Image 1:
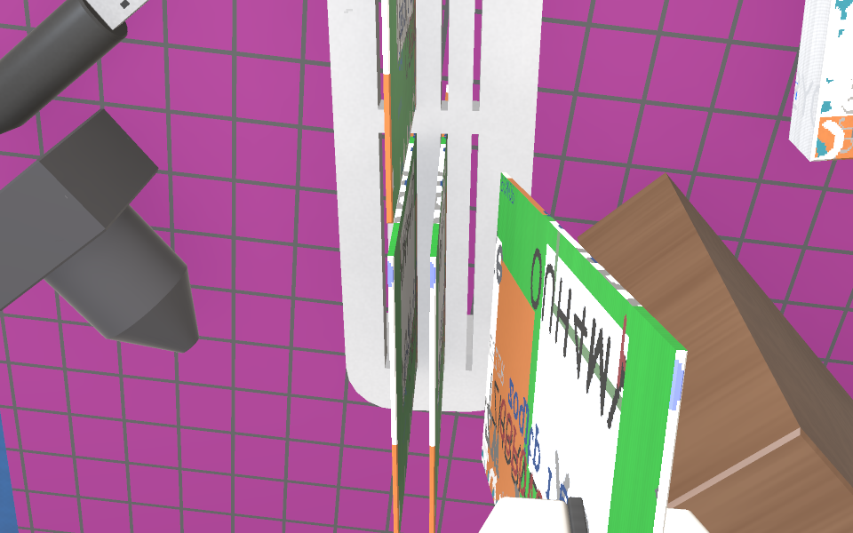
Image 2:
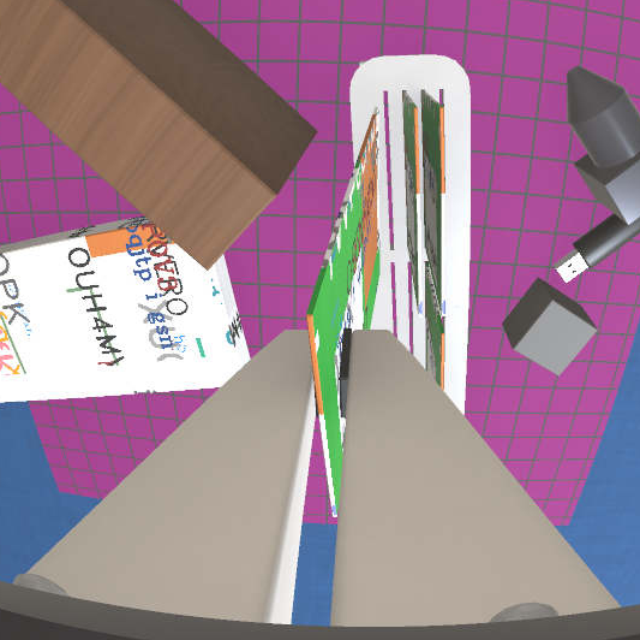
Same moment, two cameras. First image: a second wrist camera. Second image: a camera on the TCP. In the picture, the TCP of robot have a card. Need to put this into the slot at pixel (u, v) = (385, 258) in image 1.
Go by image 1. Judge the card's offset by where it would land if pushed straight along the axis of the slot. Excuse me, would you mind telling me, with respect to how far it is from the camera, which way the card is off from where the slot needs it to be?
Too near the camera

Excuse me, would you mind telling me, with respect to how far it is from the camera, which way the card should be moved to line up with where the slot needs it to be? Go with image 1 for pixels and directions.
Farther from the camera

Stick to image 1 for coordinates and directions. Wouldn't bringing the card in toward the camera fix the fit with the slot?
No

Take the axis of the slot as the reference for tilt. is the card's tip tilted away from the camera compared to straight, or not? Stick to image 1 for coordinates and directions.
yes

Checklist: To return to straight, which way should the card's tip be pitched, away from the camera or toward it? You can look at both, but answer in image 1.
The tip should be pitched 13° toward the camera.

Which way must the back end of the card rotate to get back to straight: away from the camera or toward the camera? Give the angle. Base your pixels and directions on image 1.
Away from the camera, 13°

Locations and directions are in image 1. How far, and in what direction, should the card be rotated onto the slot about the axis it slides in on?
3 degrees counterclockwise

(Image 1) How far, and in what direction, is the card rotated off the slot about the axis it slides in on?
3 degrees clockwise

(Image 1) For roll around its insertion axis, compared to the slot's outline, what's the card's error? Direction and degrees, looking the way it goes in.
Clockwise 3°

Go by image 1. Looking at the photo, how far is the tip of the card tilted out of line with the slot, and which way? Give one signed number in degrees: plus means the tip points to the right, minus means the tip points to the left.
-6°

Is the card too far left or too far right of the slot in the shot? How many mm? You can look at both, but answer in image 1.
Right, 21.6 mm

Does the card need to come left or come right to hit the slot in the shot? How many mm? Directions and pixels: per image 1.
Left, 21.6 mm

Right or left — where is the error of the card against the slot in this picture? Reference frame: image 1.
Right
